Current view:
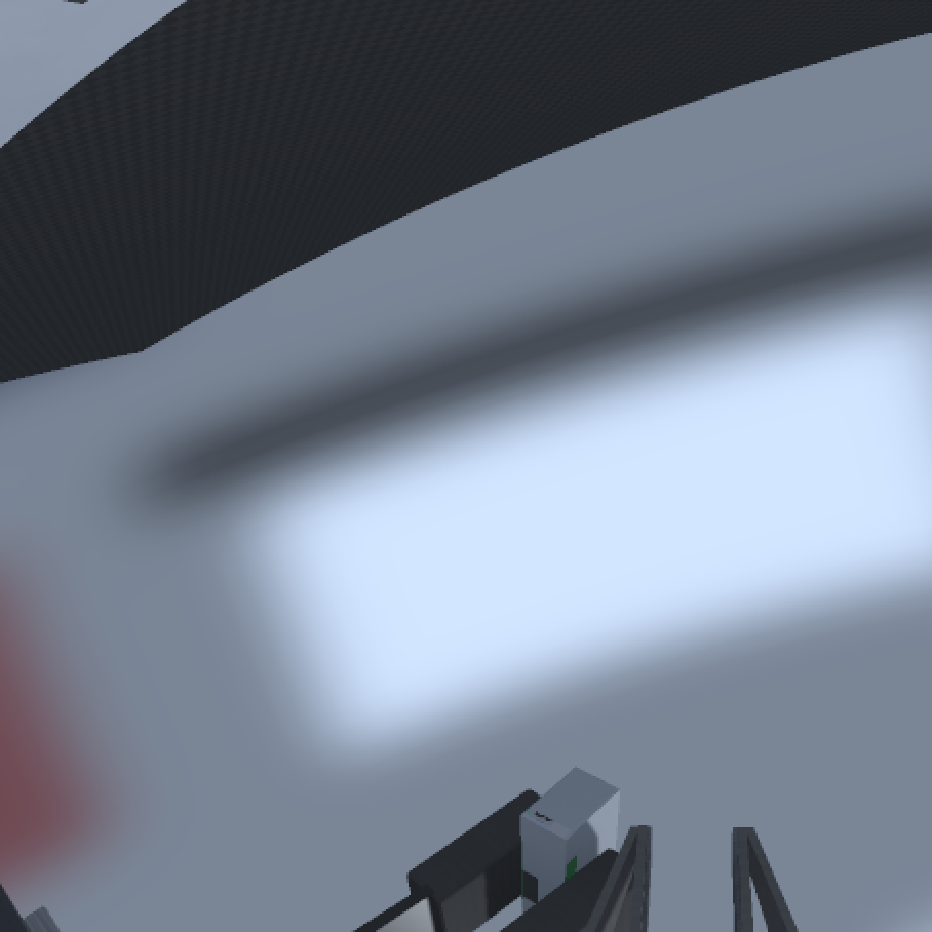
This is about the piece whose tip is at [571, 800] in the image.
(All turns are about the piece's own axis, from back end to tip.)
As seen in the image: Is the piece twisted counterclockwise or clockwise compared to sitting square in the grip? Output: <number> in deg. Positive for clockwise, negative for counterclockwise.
-9.0
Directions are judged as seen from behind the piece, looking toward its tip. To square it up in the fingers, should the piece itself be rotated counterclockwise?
Yes
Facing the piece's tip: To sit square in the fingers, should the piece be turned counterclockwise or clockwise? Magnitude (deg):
Clockwise, 9.0 degrees
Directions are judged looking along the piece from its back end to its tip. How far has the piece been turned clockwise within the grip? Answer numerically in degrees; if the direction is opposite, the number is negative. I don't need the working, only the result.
9.0
